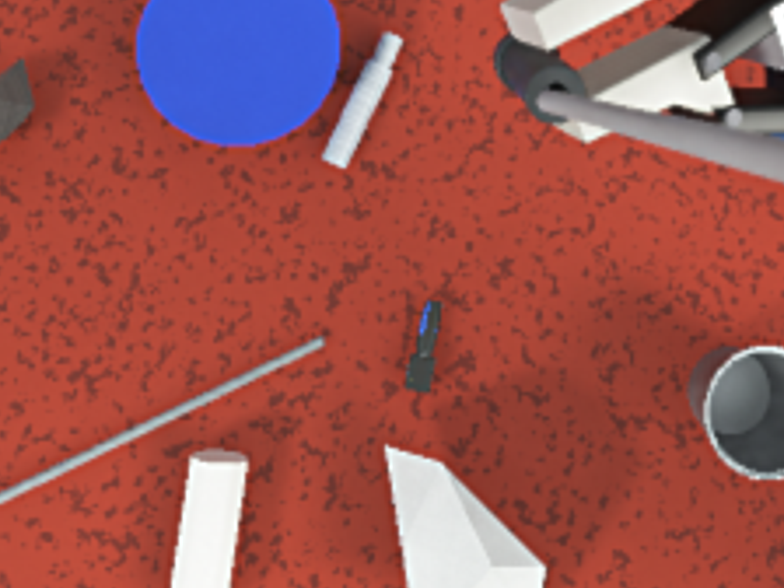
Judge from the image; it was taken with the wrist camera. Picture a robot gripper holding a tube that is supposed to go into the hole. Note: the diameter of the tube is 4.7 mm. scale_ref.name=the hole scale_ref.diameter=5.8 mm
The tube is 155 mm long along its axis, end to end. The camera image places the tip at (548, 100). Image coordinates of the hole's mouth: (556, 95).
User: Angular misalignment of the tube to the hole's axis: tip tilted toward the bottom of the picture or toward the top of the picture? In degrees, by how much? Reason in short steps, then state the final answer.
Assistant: Tip at (548, 100)
50 mm back along its center line: (621, 119)
If it were straight, that would be at (611, 179)
The difference has a component of 57.7 px toward the top of the picture
At about 5.88 px/mm, that's 57.7 / 5.88 = 9.8 mm
Its rear end leans asin(9.8 / 50) = 11° that way, so its tip points toward the bottom of the picture
Final answer: Down, 11°

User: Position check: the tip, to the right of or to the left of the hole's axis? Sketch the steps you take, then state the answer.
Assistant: Tip at (548, 100), hole at (556, 95)
Gap along the axis ≈ 5.9 mm
Pushed straight in, it lands at (542, 93)
Its miss has a component of 13.7 px to the left
Scale that way ≈ 4.53 px/mm
Offset = 13.7 / 4.53 = 3.0 mm
Final answer: Left

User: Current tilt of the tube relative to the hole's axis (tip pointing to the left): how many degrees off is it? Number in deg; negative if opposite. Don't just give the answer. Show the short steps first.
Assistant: Tip at (548, 100)
50 mm back along its center line: (621, 119)
If it were straight, that would be at (611, 179)
The difference has a component of 9.8 px to the right
At about 5.96 px/mm, that's 9.8 / 5.96 = 1.6 mm
Its rear end leans asin(1.6 / 50) = 2° that way, so its tip points to the left
Final answer: 2
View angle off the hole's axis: 19°
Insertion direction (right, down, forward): [-0.17, -0.21, 0.96]
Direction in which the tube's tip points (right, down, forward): [-0.20, -0.02, 0.98]
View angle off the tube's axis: 14°
